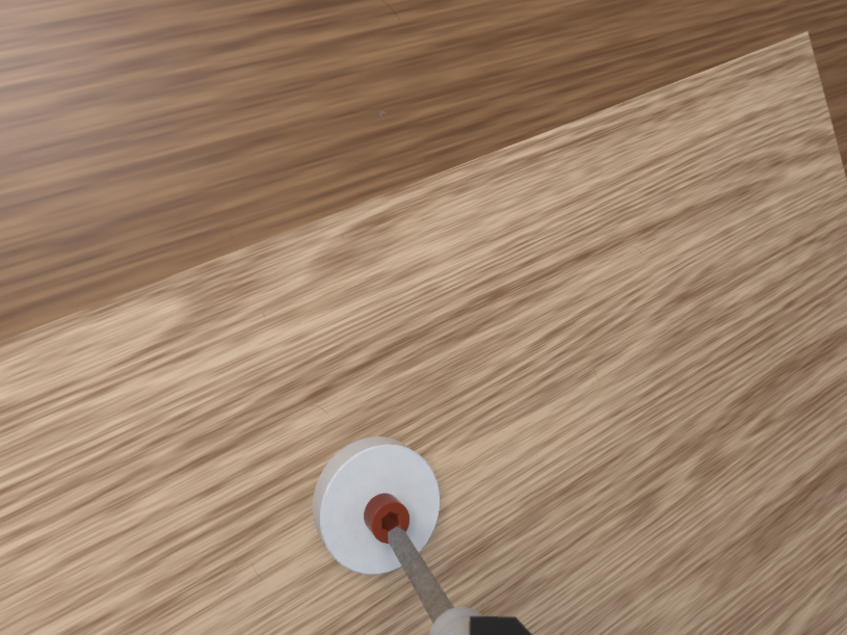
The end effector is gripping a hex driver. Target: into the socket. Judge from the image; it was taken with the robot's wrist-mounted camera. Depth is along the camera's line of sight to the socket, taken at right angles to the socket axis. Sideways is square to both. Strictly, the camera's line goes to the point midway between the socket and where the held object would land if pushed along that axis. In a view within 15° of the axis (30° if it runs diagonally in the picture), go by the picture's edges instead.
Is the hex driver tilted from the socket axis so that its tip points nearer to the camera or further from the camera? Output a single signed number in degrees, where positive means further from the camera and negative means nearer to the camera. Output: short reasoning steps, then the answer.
If it were straight, the hex driver would be seen about 33° from end-on
It's seen about 23° from end-on
Its rear end leans 33 - 23 = 10° nearer to the camera, so its tip points further from the camera
Answer: 10

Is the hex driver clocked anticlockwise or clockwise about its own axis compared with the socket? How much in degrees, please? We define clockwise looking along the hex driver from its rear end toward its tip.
5° clockwise

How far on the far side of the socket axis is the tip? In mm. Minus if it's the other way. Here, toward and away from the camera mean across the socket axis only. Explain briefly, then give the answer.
Tip at [396, 535], socket at [391, 522]
Gap along the axis ≈ 11.8 mm
Pushed straight in, it lands at [384, 522]
Its miss has a component of 5.1 px nearer to the camera
Scale that way ≈ 2.35 px/mm
Offset = 5.1 / 2.35 = 2.2 mm
Answer: -2.2

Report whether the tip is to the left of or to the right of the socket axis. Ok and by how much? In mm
1.8 mm left
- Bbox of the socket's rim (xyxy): [382, 513, 399, 532]
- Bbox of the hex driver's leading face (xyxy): [389, 527, 403, 543]
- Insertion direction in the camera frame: [-0.35, 0.00, 0.94]
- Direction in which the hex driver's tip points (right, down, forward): [-0.19, 0.08, 0.98]
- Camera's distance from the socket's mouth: 24.9 cm
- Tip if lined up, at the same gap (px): [403, 536]
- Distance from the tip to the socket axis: 2.8 mm
